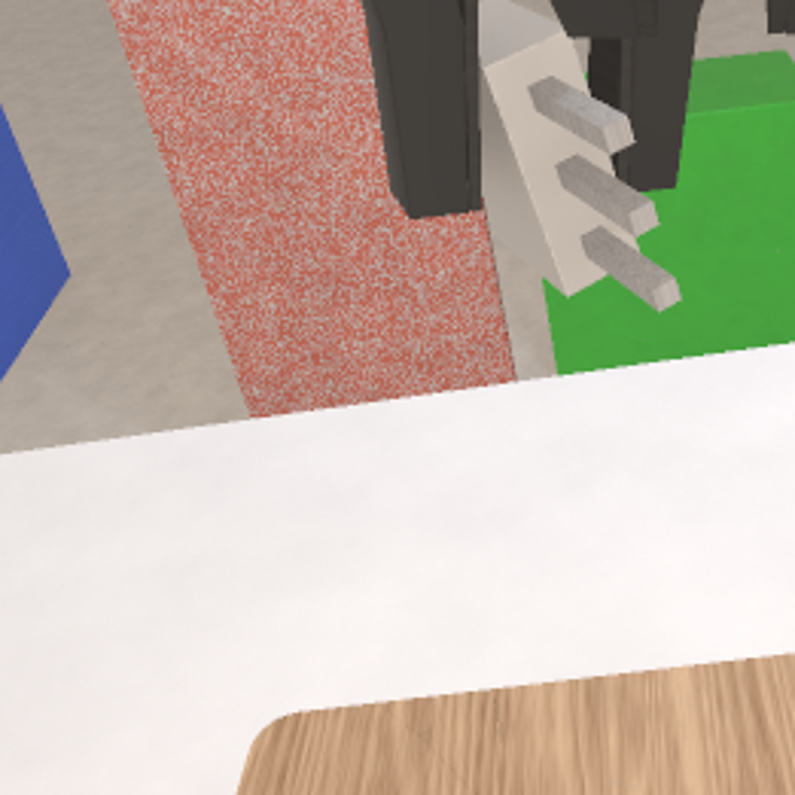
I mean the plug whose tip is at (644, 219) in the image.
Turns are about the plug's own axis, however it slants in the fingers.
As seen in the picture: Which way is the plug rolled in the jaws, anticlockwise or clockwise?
Anticlockwise
